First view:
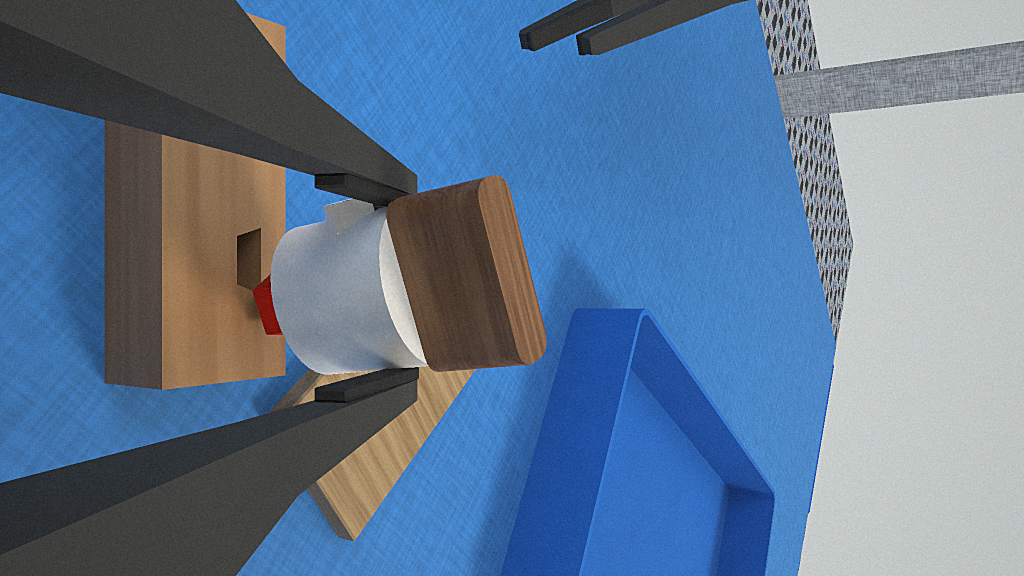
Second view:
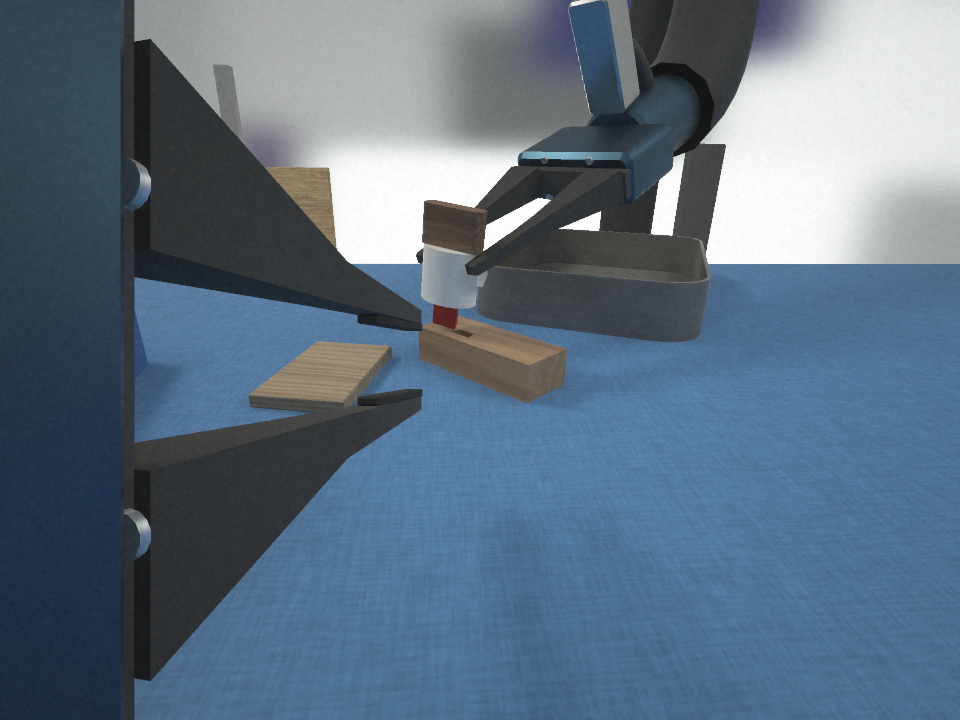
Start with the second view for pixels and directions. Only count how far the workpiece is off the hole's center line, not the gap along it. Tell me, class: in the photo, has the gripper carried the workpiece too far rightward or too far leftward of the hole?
It has carried it too far leftward.

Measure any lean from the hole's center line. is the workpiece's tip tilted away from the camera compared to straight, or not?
yes

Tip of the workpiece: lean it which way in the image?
Right

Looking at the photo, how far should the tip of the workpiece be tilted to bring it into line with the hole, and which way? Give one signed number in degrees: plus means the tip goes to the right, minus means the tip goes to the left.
5°

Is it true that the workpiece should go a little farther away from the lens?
No

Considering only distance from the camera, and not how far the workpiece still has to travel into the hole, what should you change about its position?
Move it closer to the camera

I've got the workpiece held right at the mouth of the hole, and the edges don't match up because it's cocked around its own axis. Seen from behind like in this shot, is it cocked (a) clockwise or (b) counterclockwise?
b

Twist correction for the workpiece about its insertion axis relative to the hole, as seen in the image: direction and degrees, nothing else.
clockwise 16°
